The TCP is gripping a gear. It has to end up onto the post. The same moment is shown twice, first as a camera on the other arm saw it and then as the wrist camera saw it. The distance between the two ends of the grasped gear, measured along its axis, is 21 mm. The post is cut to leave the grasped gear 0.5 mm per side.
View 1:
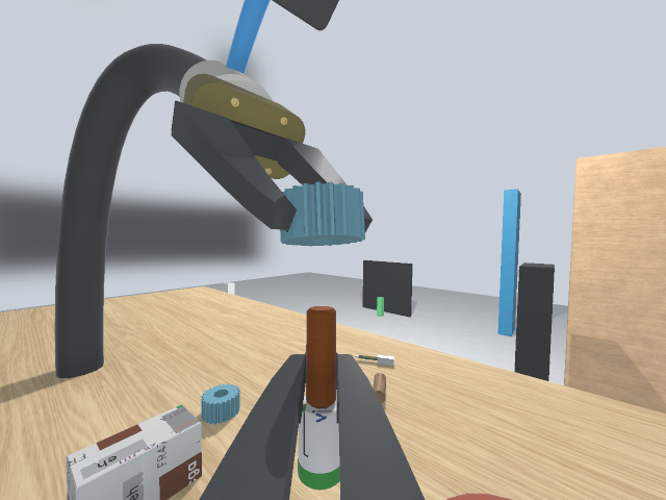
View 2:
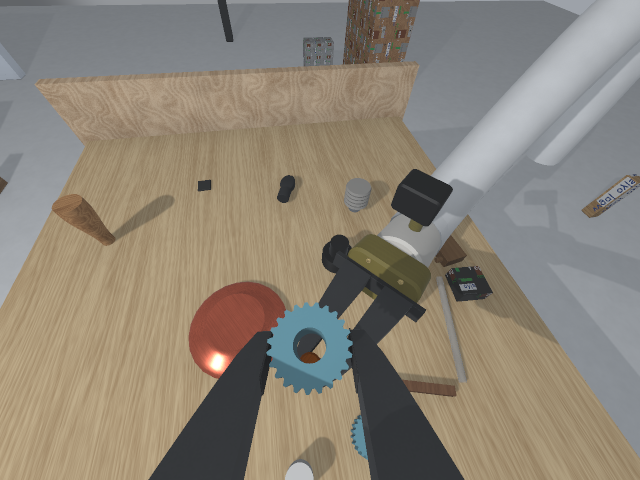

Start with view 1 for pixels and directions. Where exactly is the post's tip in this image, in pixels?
(321, 308)
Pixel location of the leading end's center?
(323, 241)
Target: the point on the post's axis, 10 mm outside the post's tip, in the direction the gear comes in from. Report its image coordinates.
(321, 286)
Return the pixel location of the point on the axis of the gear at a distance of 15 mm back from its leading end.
(321, 208)
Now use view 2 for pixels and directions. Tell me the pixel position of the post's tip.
(309, 363)
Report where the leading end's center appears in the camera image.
(311, 348)
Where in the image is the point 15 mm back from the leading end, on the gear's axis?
(310, 346)
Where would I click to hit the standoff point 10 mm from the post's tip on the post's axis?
(308, 362)
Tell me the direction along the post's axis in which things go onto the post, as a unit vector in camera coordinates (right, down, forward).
[0.00, 0.52, 0.86]
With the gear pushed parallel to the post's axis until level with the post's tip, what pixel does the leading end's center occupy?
(313, 356)
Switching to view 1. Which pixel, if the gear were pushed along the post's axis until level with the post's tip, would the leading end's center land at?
(323, 309)
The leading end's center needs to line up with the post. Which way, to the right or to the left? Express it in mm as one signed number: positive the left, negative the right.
+0.8
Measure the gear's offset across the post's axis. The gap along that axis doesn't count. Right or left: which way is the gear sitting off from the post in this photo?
right
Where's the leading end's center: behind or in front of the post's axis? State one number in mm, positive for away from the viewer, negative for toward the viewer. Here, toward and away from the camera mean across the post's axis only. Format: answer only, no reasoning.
-4.6
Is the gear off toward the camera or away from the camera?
toward the camera
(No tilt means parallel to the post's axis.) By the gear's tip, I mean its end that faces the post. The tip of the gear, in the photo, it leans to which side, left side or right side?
right
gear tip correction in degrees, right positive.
-2
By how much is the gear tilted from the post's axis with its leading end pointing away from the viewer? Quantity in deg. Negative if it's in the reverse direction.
-3
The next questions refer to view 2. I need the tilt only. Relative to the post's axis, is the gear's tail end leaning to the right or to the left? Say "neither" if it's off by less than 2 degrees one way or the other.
neither
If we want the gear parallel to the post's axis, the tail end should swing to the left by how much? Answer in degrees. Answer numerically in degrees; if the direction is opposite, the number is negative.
0
